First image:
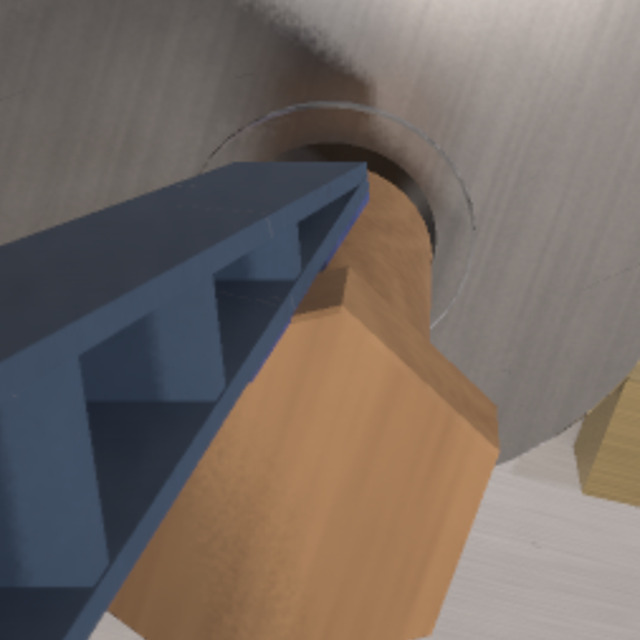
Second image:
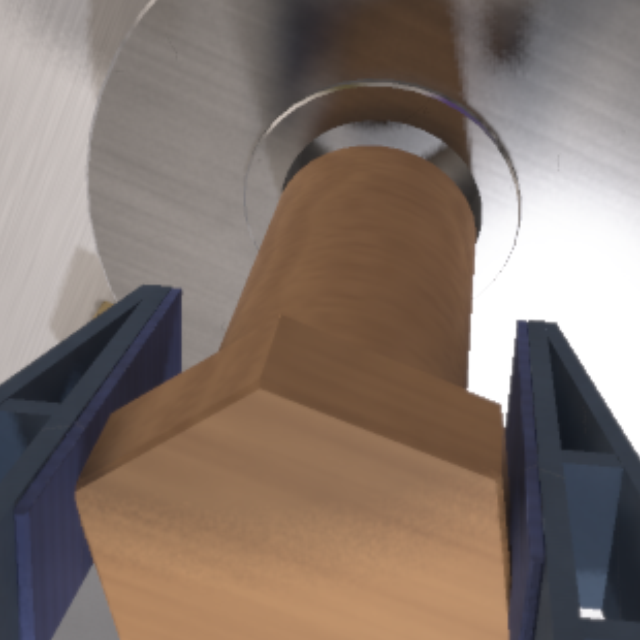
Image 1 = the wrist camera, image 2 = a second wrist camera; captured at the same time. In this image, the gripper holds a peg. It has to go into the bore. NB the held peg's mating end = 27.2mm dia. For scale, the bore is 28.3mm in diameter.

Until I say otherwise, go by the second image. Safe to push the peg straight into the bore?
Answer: Yes. It's lined up and straight, so push it straight in.
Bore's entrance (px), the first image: (331,239)
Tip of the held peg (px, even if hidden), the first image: (329,253)
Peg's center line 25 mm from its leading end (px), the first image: (310,339)
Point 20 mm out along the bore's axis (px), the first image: (318,303)
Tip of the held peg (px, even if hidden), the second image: (376,228)
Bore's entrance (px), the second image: (381,212)
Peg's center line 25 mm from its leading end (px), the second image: (351,340)
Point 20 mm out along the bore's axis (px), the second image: (363,293)
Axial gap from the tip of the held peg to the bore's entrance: 4.4 mm
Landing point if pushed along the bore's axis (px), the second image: (380,212)
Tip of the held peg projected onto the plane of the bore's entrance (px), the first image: (332,240)
